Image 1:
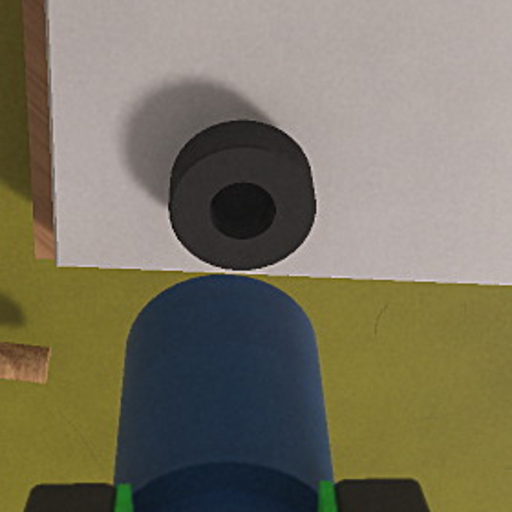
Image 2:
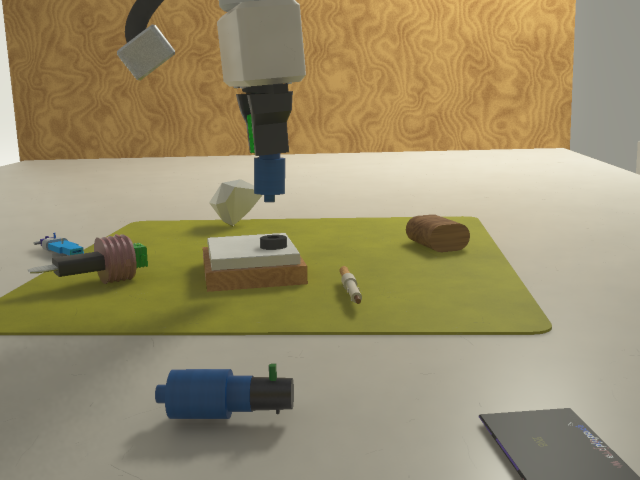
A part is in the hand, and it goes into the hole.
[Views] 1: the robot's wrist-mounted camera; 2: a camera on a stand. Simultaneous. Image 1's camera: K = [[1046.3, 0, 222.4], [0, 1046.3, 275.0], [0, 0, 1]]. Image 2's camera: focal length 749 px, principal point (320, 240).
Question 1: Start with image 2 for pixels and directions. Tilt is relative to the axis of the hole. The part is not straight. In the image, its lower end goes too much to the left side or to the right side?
left
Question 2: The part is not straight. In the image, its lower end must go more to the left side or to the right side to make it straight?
right
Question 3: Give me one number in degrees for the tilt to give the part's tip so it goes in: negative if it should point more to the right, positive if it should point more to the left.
-3°
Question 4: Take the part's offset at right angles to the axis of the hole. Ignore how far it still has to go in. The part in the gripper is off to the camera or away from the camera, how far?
To the camera, 3.5 mm.
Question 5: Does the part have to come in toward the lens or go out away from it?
out
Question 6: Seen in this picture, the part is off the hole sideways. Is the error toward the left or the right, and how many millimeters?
Toward the left, 1.7 mm
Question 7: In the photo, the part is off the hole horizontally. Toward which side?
The left side
